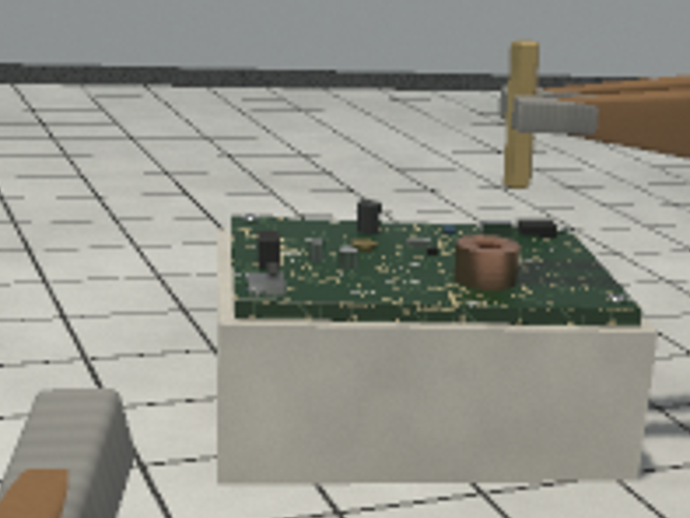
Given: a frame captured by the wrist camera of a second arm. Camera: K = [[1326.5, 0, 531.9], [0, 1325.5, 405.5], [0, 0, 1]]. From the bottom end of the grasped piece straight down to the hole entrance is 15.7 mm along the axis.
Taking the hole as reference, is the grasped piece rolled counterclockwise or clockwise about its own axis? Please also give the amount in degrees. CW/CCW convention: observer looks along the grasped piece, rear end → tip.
Hard to tell from this view: probably between 35 deg clockwise and 21 deg counterclockwise. A closer look or another angle would help.
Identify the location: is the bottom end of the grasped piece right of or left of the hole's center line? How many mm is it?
6.1 mm right
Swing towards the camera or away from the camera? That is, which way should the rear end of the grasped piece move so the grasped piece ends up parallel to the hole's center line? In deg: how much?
1 deg away
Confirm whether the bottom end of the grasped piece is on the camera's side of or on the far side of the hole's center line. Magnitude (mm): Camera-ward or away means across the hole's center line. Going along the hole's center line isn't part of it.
Can't tell exactly from this view: probably between 5.0 mm to the camera's side and 9.0 mm to the far side. A closer look or another angle would help.
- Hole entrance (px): (488,243)
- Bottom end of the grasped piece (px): (517,186)
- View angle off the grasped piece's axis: 76 deg
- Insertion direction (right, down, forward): [-0.10, 0.92, 0.38]
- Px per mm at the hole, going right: 3.8
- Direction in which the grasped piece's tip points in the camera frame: [-0.06, 0.92, 0.39]
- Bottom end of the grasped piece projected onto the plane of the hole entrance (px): (511,245)
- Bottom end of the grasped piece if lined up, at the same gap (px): (493,184)
